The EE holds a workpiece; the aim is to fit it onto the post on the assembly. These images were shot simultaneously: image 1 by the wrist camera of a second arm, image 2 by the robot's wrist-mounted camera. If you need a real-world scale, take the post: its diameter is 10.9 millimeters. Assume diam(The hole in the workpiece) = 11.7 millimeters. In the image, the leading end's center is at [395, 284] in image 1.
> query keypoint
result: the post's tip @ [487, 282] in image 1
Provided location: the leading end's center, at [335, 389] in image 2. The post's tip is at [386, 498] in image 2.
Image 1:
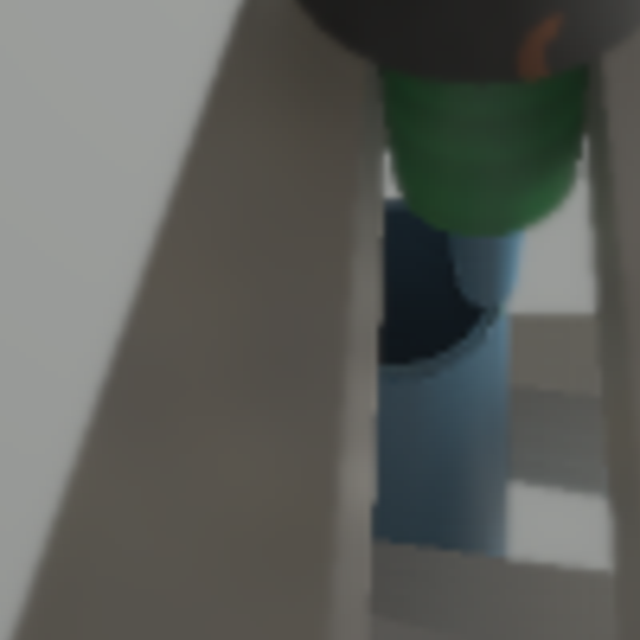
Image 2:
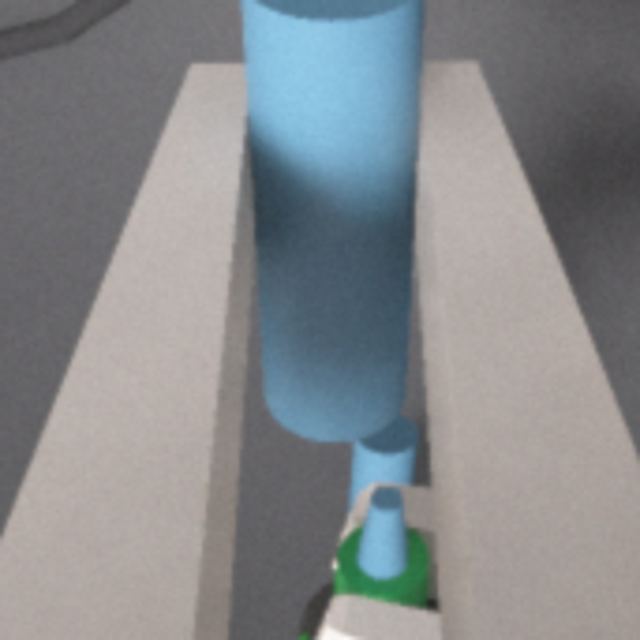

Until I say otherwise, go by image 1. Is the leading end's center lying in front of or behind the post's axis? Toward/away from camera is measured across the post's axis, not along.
Behind
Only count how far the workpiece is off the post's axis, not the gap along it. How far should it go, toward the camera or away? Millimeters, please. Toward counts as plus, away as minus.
+6.5 mm
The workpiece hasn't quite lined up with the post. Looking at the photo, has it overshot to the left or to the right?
It has overshot to the left.
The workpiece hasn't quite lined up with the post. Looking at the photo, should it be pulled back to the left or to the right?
It should be pulled back to the right.
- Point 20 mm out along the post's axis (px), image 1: [490, 457]
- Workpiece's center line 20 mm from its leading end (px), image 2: [334, 240]
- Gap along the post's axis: 9.4 mm
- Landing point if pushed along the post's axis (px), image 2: [335, 447]
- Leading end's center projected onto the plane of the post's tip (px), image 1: [388, 194]
